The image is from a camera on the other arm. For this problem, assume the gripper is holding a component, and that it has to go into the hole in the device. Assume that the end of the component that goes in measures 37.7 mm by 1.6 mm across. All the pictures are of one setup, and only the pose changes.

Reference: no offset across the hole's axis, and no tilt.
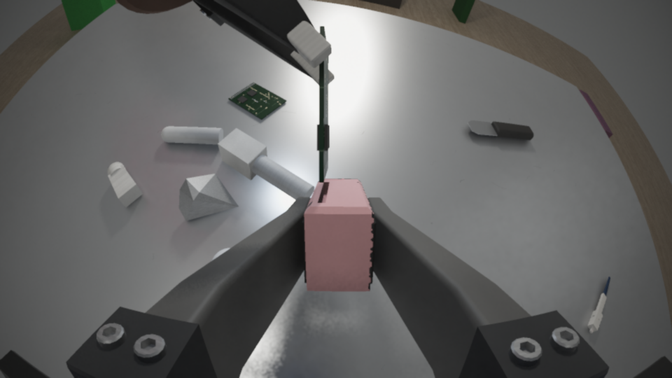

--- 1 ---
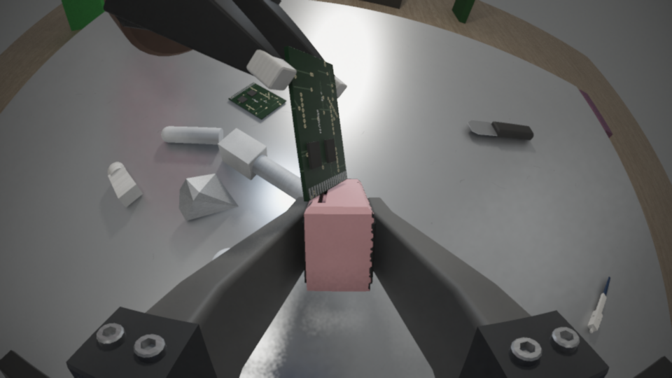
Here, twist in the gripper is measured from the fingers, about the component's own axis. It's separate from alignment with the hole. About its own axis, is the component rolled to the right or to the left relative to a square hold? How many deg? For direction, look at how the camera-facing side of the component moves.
0°
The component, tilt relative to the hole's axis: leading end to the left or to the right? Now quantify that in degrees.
right, 7°
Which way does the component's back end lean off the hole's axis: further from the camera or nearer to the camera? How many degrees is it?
further, 1°
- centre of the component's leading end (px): (328, 188)
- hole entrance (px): (324, 190)
